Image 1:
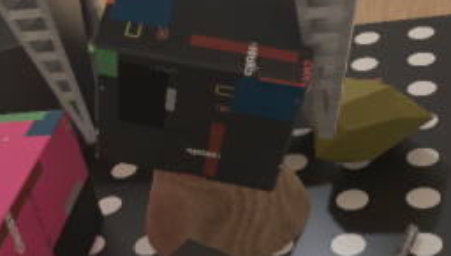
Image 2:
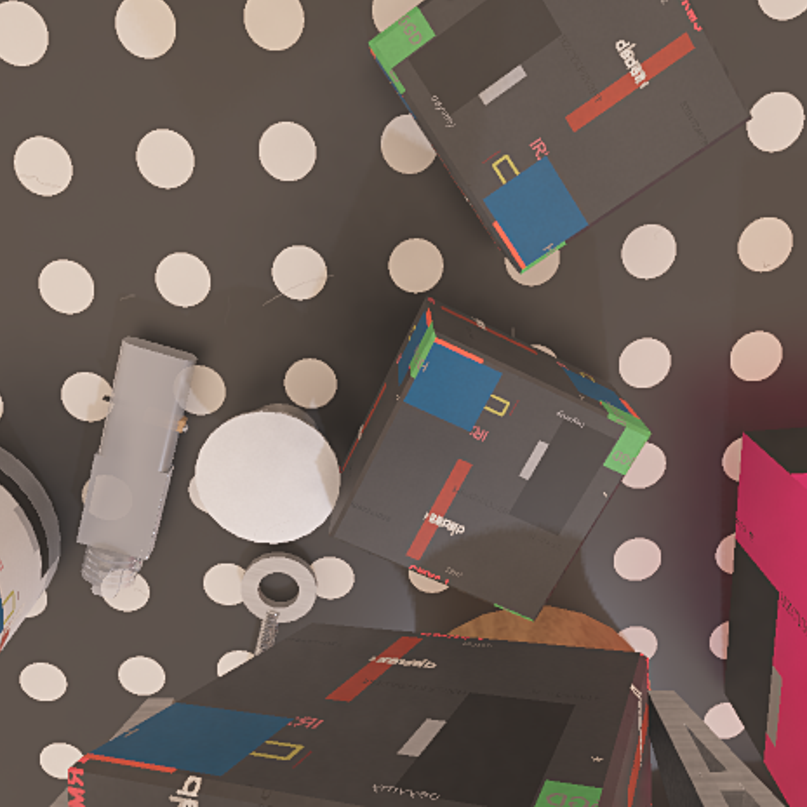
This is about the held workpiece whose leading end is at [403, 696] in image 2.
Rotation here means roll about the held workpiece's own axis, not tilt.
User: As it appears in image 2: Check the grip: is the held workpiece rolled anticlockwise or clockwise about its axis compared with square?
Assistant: clockwise
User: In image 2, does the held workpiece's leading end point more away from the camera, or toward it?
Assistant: toward
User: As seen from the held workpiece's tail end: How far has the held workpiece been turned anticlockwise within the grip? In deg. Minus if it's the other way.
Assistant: +21
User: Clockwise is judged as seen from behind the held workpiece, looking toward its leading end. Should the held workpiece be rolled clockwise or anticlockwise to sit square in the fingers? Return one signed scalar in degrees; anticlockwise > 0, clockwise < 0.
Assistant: -21
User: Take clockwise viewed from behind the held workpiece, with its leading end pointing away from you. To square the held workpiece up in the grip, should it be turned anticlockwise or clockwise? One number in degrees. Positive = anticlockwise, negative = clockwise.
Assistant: -21
